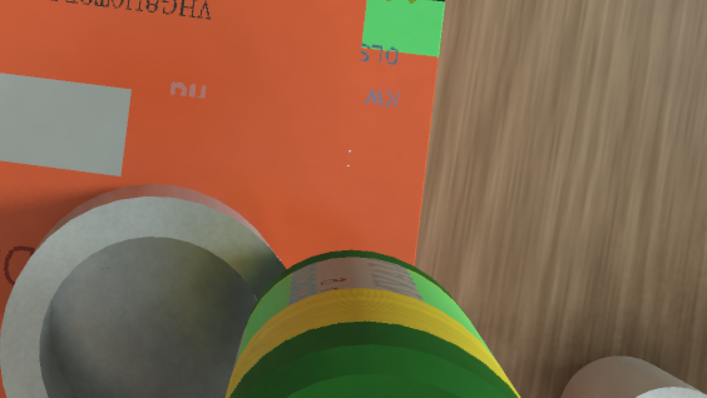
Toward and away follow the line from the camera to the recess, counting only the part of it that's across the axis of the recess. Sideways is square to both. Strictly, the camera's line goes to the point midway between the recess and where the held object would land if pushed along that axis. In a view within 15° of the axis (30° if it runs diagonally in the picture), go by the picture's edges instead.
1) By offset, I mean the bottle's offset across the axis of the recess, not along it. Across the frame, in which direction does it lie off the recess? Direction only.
right
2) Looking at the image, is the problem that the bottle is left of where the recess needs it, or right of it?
It's right of it.
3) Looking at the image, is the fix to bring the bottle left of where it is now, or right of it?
The fix is to bring it left.
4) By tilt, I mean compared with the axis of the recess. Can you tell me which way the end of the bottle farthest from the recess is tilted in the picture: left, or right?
Left
